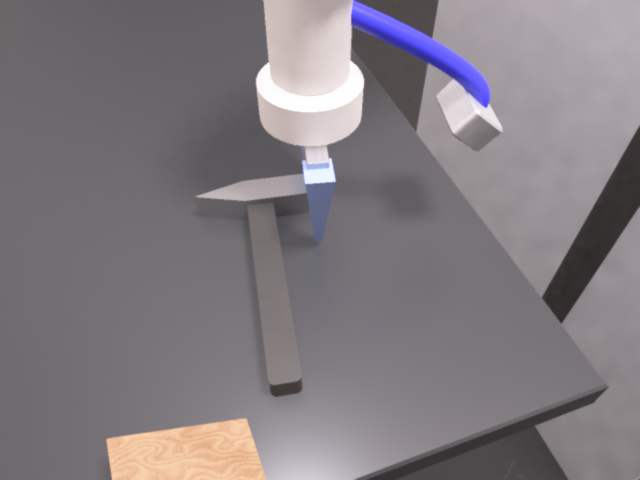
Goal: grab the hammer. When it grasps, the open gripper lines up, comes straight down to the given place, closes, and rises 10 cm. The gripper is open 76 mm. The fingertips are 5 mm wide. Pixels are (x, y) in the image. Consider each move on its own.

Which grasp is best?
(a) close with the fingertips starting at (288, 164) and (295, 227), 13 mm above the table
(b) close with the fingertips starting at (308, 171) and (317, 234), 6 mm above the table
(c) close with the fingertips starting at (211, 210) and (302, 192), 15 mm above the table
(a)

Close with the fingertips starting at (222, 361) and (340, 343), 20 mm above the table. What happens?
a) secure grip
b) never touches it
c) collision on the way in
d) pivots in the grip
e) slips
b

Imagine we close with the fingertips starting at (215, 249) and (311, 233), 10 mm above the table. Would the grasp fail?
No

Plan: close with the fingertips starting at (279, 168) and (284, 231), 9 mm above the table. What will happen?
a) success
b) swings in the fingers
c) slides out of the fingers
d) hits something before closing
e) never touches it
a

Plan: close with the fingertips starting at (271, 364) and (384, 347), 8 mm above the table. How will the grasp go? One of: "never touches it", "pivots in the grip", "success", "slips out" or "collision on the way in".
collision on the way in

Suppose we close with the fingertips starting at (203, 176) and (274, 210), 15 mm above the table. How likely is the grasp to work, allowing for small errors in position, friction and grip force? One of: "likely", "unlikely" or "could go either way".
could go either way
